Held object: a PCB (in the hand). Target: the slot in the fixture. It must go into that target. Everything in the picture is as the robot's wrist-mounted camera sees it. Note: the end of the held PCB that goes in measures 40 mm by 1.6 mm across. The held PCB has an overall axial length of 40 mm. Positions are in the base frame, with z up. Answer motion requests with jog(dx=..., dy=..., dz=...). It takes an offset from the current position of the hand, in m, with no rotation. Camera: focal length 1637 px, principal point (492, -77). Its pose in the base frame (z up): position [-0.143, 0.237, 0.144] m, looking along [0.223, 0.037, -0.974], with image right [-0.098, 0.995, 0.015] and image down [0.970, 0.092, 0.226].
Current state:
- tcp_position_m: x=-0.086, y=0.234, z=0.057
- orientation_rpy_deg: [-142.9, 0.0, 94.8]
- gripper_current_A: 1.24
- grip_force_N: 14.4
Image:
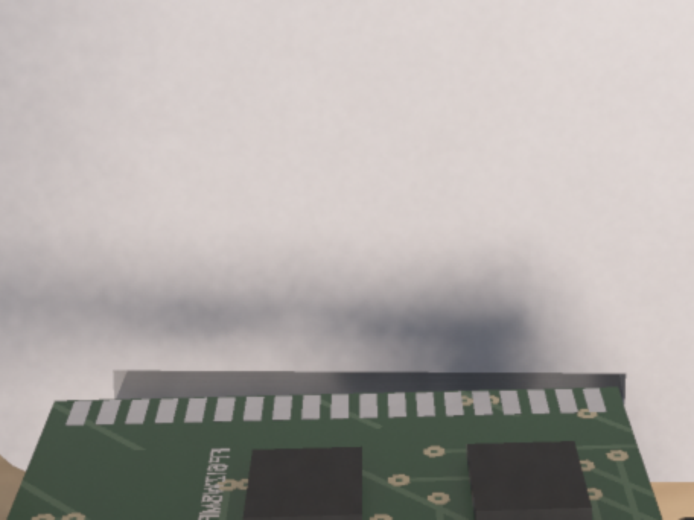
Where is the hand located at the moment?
x=-0.086, y=0.234, z=0.057
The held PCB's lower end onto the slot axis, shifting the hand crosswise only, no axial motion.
jog(dx=0.006, dy=0.002, dz=0.000)
